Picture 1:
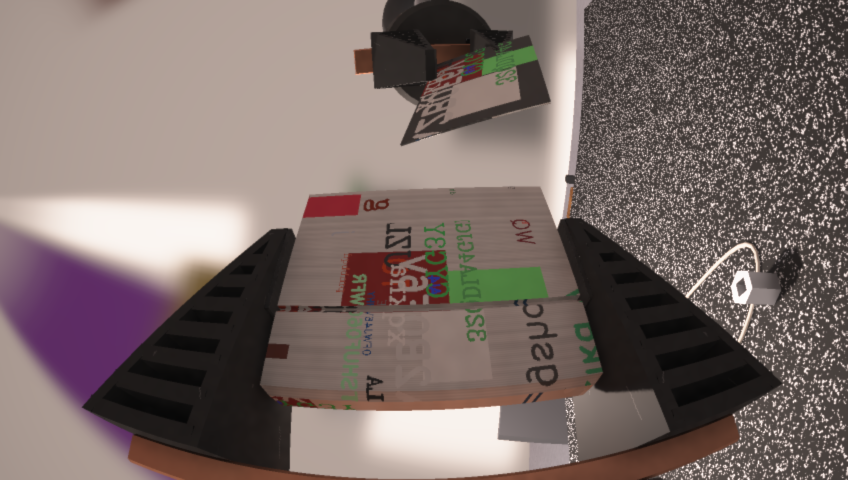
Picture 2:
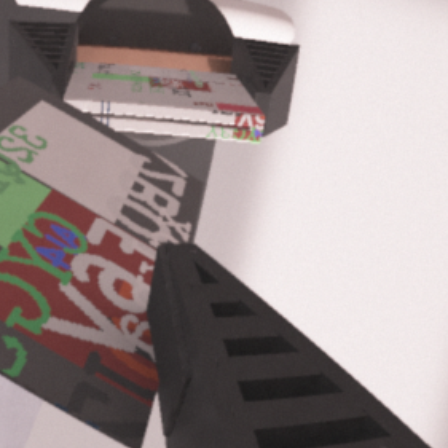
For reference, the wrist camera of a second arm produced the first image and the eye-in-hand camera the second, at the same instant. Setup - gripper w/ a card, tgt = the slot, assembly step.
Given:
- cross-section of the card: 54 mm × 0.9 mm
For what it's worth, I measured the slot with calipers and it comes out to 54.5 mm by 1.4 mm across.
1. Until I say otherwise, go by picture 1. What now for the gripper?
Swing the card's tail end 11° left, pivoting on its tip. Twist it 24° counterclockwise, as seen from its tail end. Shift the card 17 mm left and 4 mm farther from the camera. Then push it straight in.

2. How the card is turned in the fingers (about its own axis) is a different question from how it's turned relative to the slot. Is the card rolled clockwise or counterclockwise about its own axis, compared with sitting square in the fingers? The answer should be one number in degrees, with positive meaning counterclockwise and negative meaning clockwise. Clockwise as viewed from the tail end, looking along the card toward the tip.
-26
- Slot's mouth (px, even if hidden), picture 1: [425, 200]
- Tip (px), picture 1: [471, 123]
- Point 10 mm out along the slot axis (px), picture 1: [424, 178]
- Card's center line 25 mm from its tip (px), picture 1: [475, 93]
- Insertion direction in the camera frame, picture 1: [0.02, 0.73, -0.68]
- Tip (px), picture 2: [110, 128]
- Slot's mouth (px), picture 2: [164, 120]
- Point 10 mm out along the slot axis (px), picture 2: [166, 130]
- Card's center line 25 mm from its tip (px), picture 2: [84, 163]
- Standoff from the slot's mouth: 31 mm
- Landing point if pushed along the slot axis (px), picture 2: [113, 95]
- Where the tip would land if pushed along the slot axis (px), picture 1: [486, 179]

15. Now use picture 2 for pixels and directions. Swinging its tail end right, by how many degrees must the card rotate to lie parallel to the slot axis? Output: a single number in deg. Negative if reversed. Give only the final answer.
11

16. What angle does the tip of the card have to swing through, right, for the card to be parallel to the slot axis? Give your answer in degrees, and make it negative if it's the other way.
-11

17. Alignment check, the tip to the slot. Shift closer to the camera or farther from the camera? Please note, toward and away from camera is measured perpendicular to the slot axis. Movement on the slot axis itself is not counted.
Farther

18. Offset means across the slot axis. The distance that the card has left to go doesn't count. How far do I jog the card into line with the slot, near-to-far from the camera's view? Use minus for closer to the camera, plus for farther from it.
+9 mm
